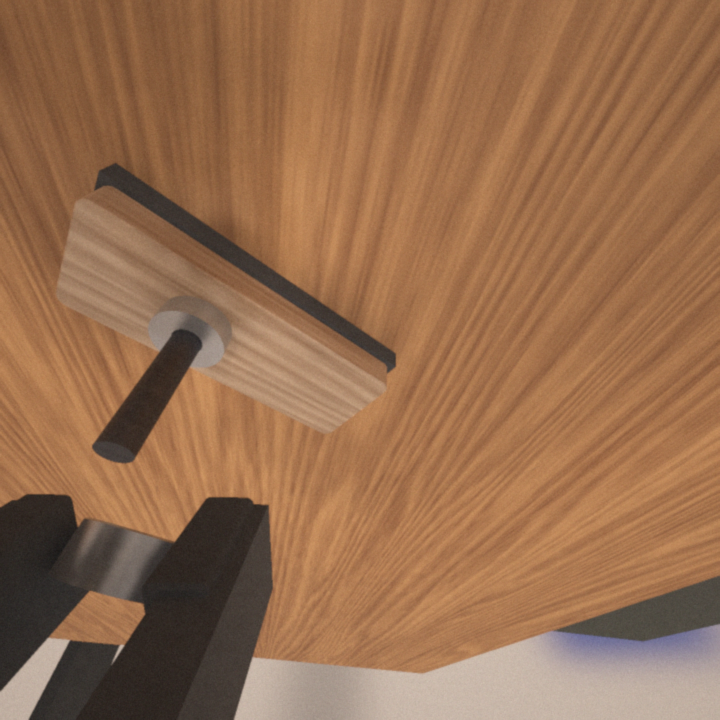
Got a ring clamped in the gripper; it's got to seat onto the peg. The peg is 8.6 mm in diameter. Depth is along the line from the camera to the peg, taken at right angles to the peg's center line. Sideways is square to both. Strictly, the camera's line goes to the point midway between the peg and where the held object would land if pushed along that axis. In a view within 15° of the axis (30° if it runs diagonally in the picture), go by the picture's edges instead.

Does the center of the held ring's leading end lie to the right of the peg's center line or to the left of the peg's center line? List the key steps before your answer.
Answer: Leading end at (153, 536), peg at (113, 452)
Gap along the axis ≈ 17.9 mm
Pushed straight on, it lands at (194, 448)
Its miss has a component of 69.4 px to the right
Scale that way ≈ 5.1 px/mm
Offset = 69.4 / 5.1 = 13.6 mm
Answer: right
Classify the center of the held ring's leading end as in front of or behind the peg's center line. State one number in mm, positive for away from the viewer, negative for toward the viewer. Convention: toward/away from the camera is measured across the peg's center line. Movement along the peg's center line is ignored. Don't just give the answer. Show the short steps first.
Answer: Leading end at (153, 536), peg at (113, 452)
Gap along the axis ≈ 17.9 mm
Pushed straight on, it lands at (194, 448)
Its miss has a component of 31.7 px toward the viewer
Scale that way ≈ 2.3 px/mm
Offset = 31.7 / 2.3 = 13.8 mm
Answer: -13.8
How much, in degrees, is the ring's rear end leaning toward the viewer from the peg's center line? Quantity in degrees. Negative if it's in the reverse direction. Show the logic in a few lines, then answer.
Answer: If it were straight, the ring would be seen about 73° from end-on
It's seen about 89° from end-on
Its rear end leans 89 - 73 = 16° away from the viewer, so its leading end points toward the viewer
Answer: -16
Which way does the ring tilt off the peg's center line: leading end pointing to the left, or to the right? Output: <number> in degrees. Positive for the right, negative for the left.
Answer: 2
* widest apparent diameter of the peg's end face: 45 px
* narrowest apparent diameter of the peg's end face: 18 px
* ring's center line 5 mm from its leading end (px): (136, 569)
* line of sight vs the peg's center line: 65°
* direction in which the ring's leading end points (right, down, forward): [0.23, -0.80, 0.55]
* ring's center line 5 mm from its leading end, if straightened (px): (138, 568)
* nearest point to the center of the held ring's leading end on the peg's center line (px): (57, 538)
